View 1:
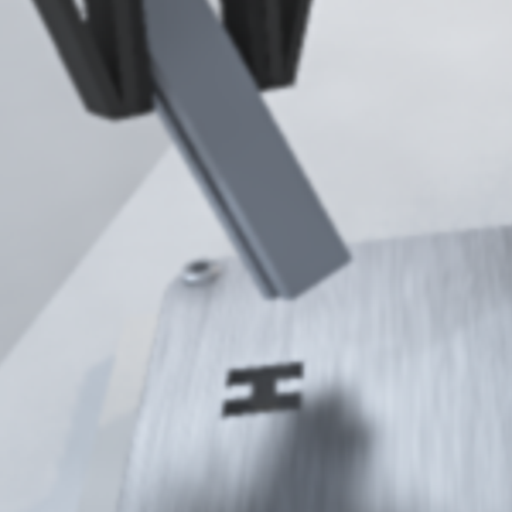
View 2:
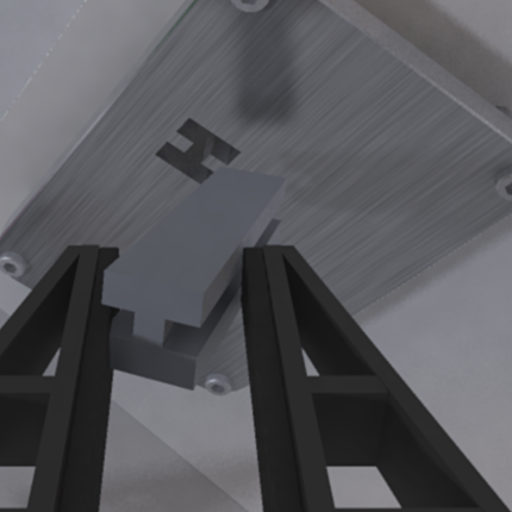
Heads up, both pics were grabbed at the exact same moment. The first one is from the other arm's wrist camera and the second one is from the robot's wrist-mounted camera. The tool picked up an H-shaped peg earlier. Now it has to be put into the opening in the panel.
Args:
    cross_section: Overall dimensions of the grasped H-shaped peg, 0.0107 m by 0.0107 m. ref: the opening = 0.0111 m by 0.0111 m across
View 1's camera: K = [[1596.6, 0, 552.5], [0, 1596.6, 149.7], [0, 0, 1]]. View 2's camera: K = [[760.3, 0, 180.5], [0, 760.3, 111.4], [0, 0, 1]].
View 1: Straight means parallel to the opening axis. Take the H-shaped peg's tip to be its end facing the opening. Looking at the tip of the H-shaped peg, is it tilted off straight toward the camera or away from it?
Toward
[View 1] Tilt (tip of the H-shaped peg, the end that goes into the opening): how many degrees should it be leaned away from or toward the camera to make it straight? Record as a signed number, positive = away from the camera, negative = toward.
20.3°
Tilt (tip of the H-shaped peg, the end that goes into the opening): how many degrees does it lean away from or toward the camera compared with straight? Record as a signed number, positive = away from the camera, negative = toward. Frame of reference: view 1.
-20.3°
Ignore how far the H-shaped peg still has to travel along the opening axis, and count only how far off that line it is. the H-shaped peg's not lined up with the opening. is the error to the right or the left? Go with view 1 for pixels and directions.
to the right
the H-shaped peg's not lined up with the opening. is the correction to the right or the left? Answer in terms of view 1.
to the left
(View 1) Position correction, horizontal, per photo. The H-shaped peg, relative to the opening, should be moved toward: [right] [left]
Left
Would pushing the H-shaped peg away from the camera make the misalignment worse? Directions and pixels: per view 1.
Yes
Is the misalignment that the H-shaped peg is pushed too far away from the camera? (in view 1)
Yes
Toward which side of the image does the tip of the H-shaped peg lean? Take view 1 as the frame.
Right
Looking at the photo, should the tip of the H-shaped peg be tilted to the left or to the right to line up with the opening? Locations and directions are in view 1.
To the left.
